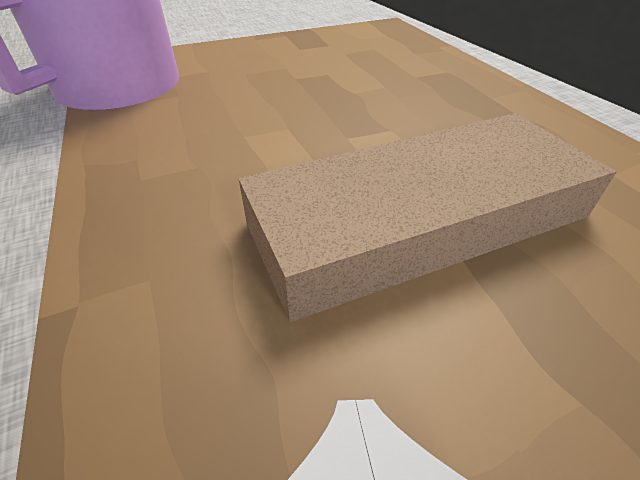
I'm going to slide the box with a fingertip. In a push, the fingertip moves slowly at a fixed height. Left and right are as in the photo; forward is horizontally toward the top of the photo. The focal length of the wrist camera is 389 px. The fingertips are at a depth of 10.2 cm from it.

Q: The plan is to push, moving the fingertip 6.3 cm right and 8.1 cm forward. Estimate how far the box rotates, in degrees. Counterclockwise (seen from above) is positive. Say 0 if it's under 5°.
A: 9

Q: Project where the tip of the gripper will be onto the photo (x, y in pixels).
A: (496, 217)

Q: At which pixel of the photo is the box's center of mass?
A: (423, 198)
